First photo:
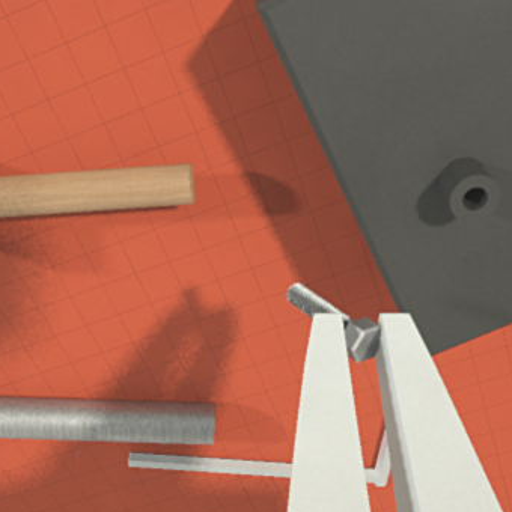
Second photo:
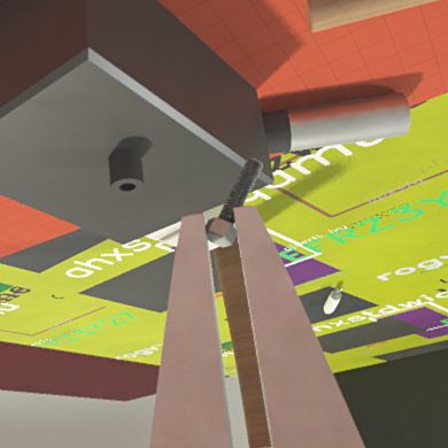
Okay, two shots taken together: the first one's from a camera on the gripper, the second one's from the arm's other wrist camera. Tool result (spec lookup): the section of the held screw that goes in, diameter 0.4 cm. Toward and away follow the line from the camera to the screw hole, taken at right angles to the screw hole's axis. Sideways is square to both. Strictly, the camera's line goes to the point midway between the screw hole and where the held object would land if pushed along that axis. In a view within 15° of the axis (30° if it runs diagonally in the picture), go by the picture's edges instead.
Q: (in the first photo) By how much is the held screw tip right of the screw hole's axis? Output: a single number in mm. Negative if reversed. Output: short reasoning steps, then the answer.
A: Tip at [294, 292], screw hole at [475, 199]
Gap along the axis ≈ 7.8 mm
Pushed straight in, it lands at [291, 272]
Its miss has a component of 197.5 px left
Scale that way ≈ 5.55 px/mm
Offset = 197.5 / 5.55 = 35.6 mm
=> -35.6
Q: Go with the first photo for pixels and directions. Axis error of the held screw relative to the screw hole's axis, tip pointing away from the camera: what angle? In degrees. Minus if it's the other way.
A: -16
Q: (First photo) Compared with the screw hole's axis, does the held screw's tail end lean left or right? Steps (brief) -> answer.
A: Tip at [294, 292]
20 mm back along its center line: [366, 343]
If it were straight, that would be at [303, 352]
The difference has a component of 59.4 px right
At about 6.15 px/mm, that's 59.4 / 6.15 = 9.7 mm
Its tail end leans asin(9.7 / 20) = 29° that way, so its tip points left
=> right
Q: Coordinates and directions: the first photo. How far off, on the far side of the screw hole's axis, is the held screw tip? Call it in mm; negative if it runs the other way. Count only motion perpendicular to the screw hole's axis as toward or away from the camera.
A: 0.1
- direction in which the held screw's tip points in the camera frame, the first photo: [-0.54, -0.48, 0.69]
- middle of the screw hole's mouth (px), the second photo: [127, 187]
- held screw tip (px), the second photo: [255, 162]
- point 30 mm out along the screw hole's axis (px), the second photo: [136, 295]
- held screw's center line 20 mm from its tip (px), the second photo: [217, 237]
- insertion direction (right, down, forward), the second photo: [-0.07, -0.91, 0.40]
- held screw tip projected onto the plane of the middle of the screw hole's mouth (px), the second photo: [249, 133]
